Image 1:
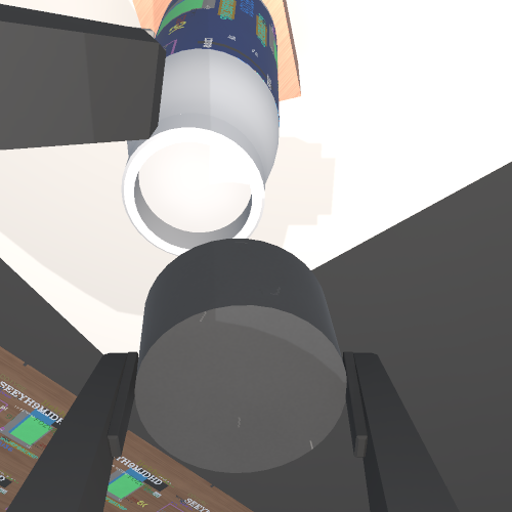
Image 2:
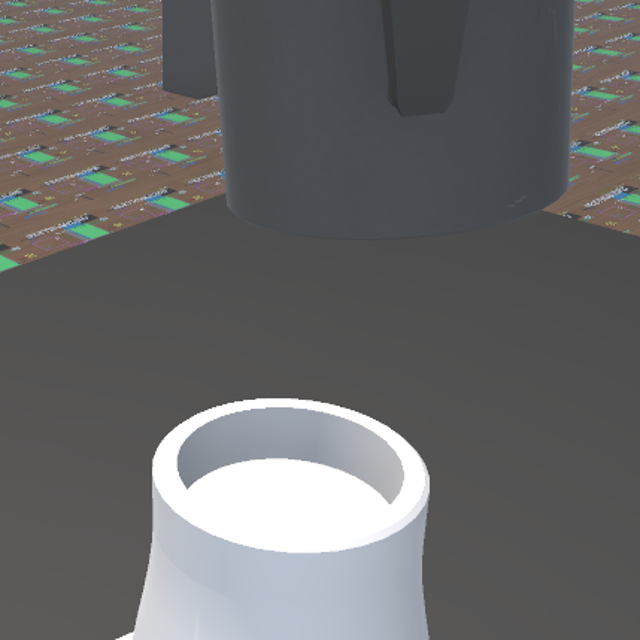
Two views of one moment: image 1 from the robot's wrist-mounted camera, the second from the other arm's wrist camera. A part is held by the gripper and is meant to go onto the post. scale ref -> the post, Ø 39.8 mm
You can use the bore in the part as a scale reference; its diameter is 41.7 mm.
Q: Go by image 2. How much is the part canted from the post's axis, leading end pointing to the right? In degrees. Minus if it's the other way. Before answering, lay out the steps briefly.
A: Leading end at (390, 188)
10 mm back along its center line: (389, 117)
If it were straight, that would be at (396, 118)
The difference has a component of 7.8 px to the left
At about 7.56 px/mm, that's 7.8 / 7.56 = 1.0 mm
Its tail end leans asin(1.0 / 10) = 6° that way, so its leading end points to the right
Answer: 6

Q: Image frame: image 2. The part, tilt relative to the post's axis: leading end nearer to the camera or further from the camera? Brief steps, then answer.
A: Leading end at (390, 188)
10 mm back along its center line: (389, 117)
If it were straight, that would be at (396, 118)
The difference has a component of 1.2 px further from the camera
At about 2.06 px/mm, that's 1.2 / 2.06 = 0.6 mm
Its tail end leans asin(0.6 / 10) = 3° that way, so its leading end points nearer to the camera
Answer: Nearer

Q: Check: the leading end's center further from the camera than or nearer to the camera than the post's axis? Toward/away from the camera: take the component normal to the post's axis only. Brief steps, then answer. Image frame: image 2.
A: Image 2: leading end at (390, 188), post at (288, 463)
Image 1: leading end at (236, 321), post at (193, 198)
Let g be the gap along the axis, d the offset away from image 2's camera, and s the offset to the right in image 2
s ≈ 11.5 mm
In image 2 it looks 39.4 mm out along the axis: 0.84 g + 0.55 d - 0.02 s = 39.4
In image 1 it looks 15.5 mm across the axis (right is positive): 1.0 d + 0.04 s = 15.5
Solving: g = 37.3 mm, d = 15.0 mm
Answer: Further
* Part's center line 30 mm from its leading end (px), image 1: (241, 395)
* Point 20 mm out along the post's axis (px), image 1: (187, 236)
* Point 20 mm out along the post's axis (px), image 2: (294, 342)
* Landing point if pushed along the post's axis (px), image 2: (370, 418)
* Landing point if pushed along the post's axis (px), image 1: (240, 242)
